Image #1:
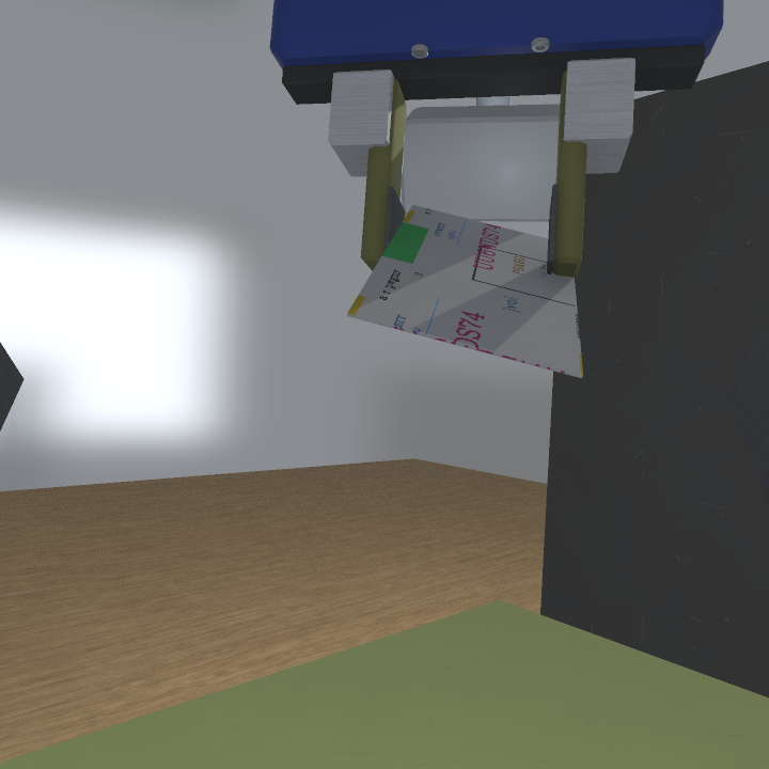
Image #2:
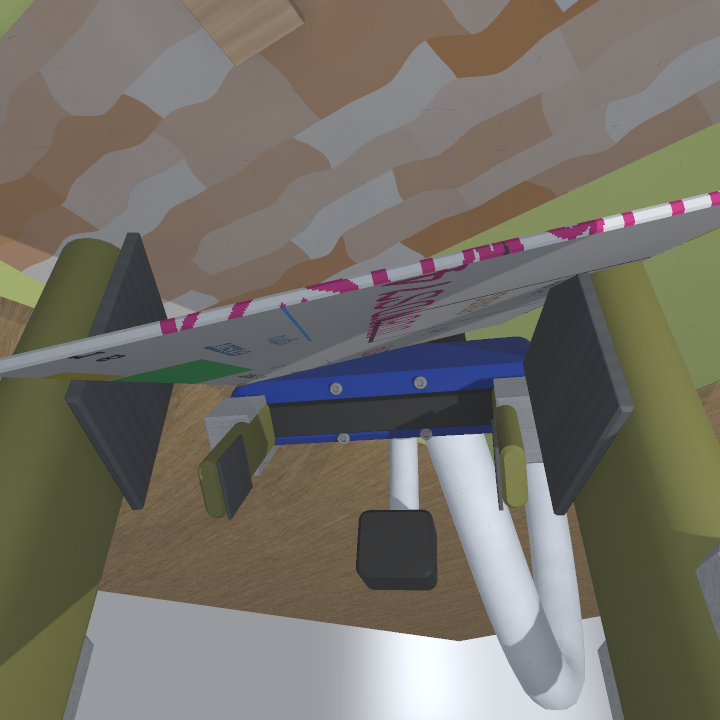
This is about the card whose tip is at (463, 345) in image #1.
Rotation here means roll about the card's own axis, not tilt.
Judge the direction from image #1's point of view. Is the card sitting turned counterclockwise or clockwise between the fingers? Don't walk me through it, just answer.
clockwise

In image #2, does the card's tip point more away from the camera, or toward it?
away

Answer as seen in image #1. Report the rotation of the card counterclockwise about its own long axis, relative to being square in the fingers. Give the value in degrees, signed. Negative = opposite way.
-14
